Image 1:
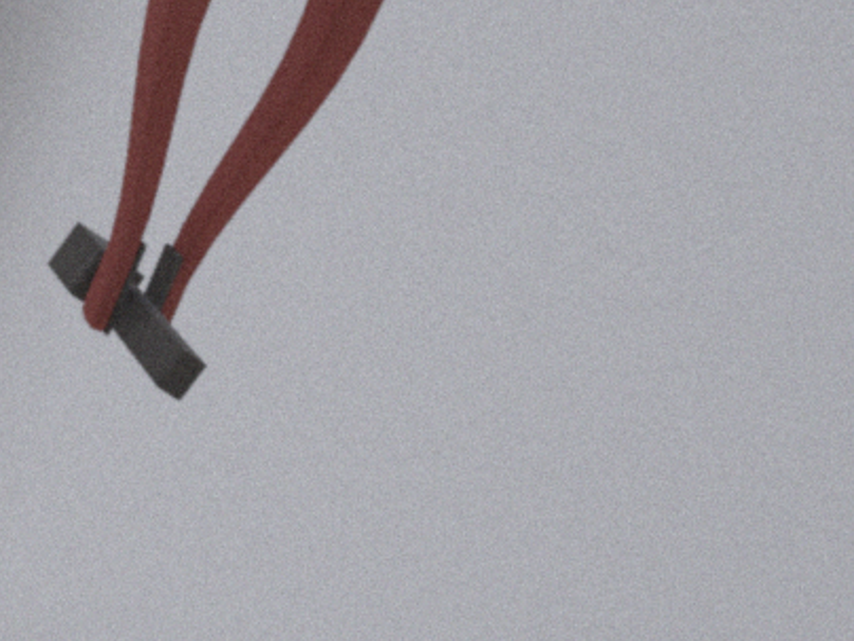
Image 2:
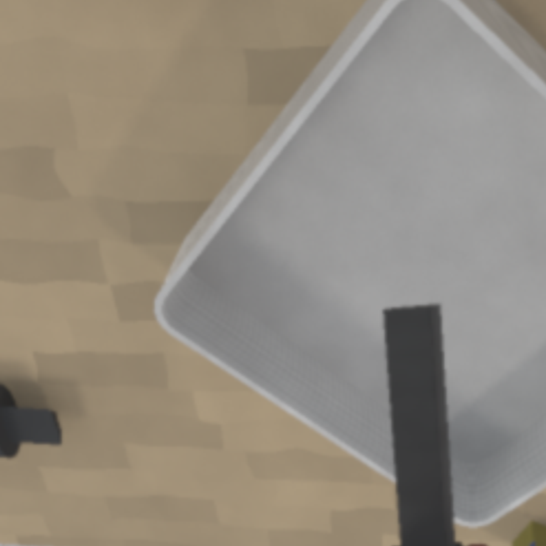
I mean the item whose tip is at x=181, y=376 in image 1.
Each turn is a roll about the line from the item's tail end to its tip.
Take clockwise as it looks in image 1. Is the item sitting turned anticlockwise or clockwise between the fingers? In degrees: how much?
14° clockwise

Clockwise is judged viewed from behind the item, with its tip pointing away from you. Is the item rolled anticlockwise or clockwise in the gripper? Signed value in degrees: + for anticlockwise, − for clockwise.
14

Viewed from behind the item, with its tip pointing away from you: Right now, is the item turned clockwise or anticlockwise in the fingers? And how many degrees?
14° anticlockwise

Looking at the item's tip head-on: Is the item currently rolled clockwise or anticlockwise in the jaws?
clockwise
